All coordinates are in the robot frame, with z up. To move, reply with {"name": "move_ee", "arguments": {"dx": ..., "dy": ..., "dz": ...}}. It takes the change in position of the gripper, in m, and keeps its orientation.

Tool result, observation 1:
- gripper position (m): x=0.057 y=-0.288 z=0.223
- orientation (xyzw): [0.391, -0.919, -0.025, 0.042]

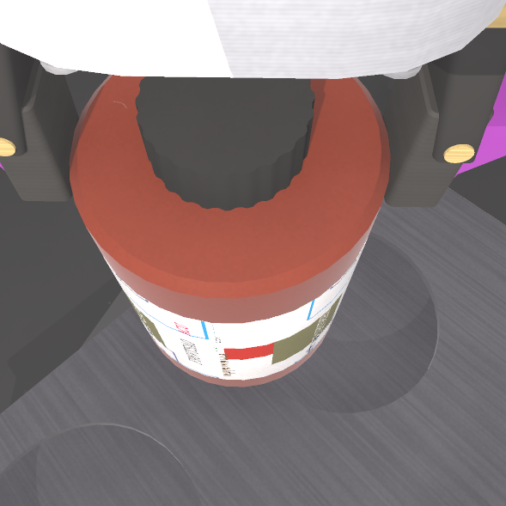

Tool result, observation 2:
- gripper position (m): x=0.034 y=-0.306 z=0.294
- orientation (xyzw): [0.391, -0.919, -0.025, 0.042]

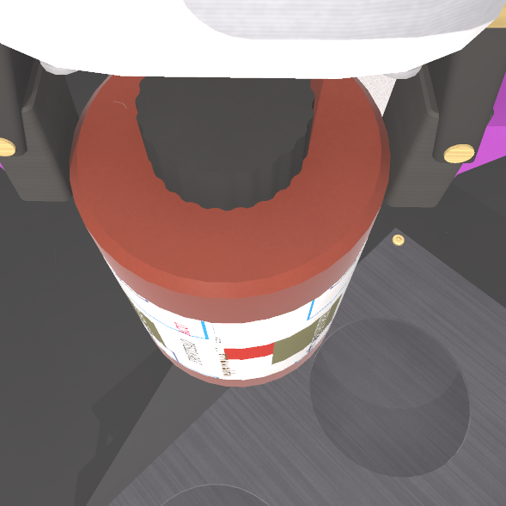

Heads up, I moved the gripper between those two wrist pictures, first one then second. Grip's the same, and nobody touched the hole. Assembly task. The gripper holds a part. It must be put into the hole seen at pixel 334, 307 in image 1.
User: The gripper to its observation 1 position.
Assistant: {"name": "move_ee", "arguments": {"dx": 0.023, "dy": 0.018, "dz": -0.071}}
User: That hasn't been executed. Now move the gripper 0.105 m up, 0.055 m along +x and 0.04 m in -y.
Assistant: {"name": "move_ee", "arguments": {"dx": 0.055, "dy": -0.040, "dz": 0.105}}
